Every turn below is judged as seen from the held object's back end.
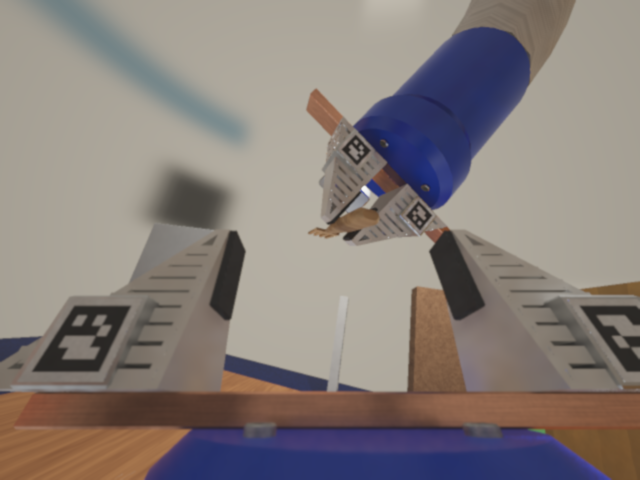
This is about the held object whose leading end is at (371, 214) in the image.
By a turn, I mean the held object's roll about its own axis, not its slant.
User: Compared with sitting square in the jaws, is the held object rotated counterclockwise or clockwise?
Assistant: clockwise
